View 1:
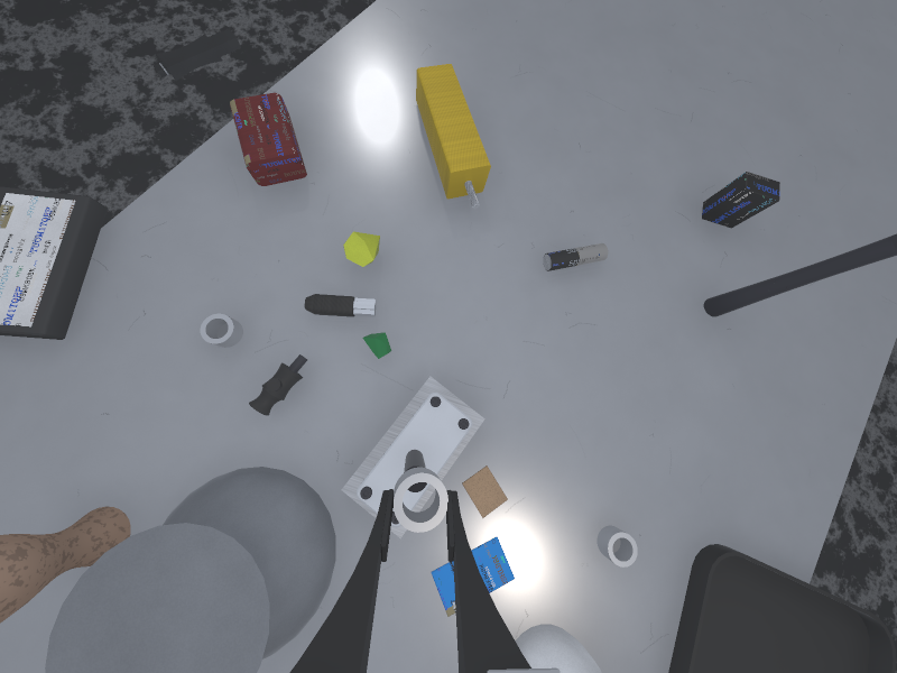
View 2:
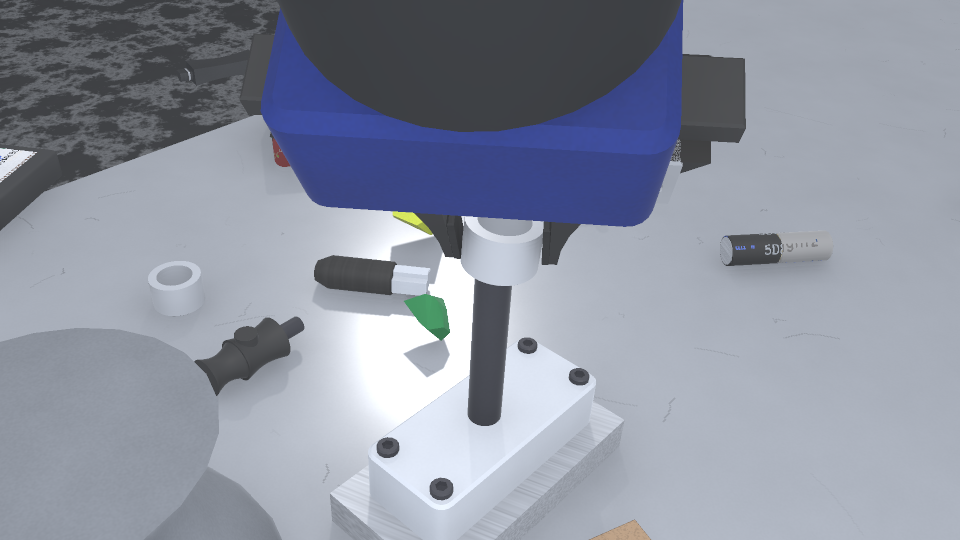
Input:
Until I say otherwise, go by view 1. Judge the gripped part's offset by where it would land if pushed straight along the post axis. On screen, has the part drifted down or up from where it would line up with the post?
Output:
Down
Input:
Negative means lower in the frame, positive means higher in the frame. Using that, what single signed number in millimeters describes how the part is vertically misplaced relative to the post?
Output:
-5 mm
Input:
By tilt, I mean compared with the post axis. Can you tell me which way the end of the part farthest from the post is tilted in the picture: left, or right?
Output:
Right
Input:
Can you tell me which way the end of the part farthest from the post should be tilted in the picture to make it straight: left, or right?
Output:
Left
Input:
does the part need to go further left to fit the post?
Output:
yes
